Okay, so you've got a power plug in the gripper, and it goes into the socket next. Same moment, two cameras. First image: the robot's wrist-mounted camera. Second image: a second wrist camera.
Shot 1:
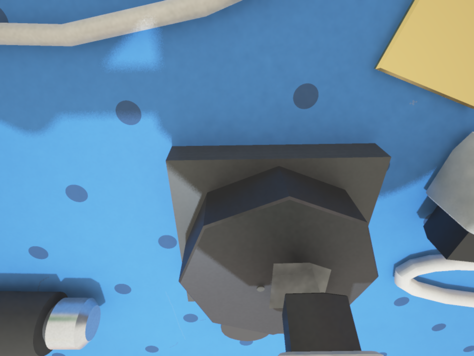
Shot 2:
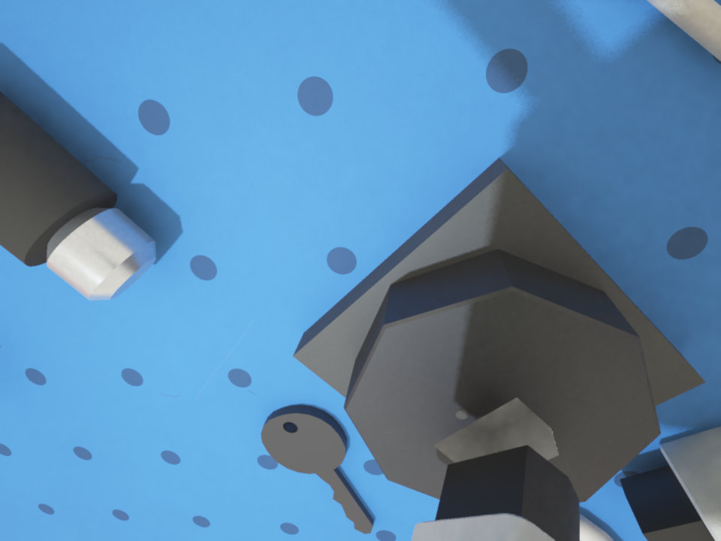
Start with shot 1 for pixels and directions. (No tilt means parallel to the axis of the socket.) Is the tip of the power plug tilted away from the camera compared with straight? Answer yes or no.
no

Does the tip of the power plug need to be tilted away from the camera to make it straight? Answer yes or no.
yes

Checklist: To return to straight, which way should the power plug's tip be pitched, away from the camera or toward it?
The tip should be pitched 17° away from the camera.

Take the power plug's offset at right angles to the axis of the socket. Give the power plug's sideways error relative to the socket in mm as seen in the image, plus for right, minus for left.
+2.0 mm

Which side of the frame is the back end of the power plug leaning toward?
Left
